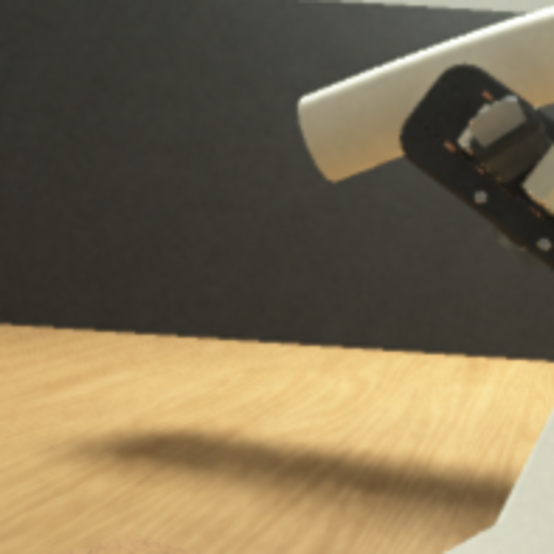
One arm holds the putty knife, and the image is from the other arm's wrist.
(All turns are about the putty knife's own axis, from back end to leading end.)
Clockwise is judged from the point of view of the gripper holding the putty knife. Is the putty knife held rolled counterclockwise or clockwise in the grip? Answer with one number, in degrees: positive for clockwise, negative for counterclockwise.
-21

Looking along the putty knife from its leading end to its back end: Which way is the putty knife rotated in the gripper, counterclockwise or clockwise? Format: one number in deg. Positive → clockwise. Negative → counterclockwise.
21

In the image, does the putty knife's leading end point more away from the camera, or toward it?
Toward
